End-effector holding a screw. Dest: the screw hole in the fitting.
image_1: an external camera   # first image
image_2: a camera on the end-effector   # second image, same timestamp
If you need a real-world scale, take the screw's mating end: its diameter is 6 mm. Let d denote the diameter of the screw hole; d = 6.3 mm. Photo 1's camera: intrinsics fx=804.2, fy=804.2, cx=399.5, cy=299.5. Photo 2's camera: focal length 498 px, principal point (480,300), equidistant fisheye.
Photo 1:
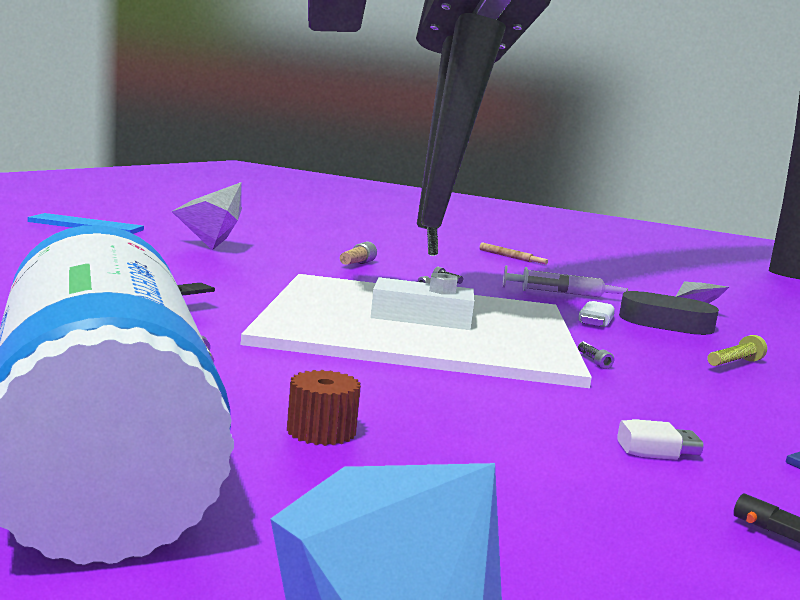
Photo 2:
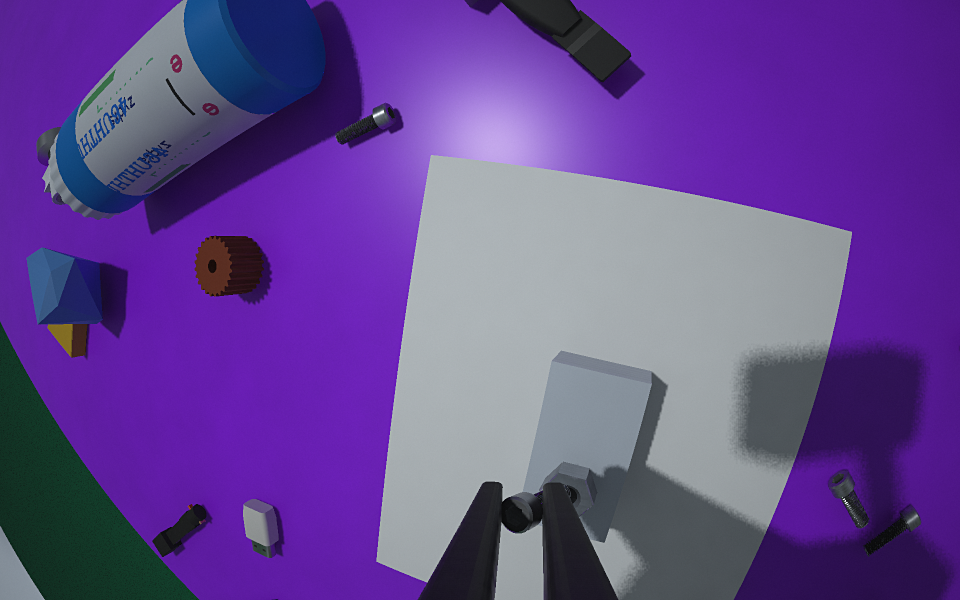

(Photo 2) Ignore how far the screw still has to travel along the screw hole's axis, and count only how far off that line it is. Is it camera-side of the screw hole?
Yes.

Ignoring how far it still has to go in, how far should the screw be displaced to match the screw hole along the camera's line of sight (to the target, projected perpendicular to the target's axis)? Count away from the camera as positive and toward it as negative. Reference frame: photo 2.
+7.7 mm

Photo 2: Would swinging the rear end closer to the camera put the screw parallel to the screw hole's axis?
No

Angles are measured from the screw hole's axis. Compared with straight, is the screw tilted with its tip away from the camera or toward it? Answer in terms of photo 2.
It's tilted with its tip away from the camera.
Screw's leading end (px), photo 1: (433,253)
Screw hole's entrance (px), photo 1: (444,276)
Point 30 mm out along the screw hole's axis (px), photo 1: (450,224)
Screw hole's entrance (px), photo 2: (566,498)
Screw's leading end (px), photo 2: (561,493)
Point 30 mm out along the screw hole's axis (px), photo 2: (545,550)
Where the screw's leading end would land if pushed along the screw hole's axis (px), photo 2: (568,475)
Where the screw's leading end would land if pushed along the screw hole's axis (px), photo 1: (430,274)

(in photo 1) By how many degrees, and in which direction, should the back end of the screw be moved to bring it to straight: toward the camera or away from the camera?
19°, away from the camera
